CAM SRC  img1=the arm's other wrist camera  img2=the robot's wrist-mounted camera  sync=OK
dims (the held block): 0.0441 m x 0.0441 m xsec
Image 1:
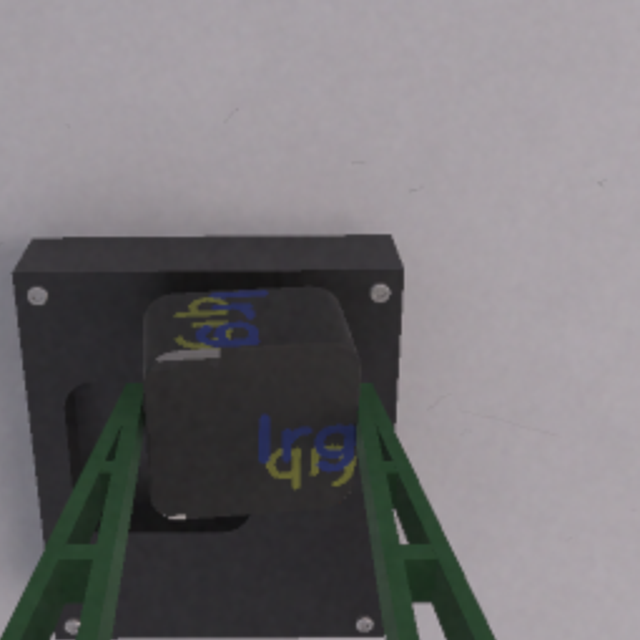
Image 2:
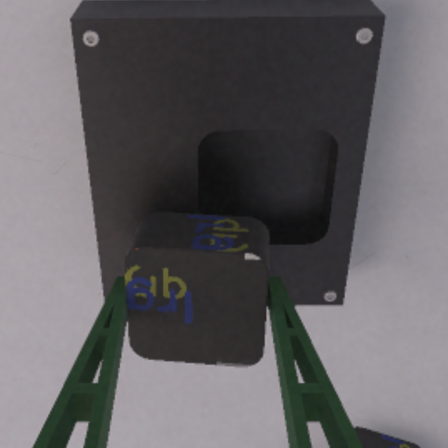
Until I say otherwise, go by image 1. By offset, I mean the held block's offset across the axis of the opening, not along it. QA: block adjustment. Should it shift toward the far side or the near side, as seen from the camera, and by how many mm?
Far side, 31 mm
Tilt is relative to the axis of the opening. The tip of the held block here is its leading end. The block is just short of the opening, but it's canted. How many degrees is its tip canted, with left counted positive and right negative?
+7°
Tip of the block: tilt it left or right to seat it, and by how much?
Right by 7°
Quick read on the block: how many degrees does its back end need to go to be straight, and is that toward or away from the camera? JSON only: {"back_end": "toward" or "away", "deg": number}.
{"back_end": "toward", "deg": 5}
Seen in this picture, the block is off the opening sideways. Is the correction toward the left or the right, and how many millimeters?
Toward the left, 18 mm
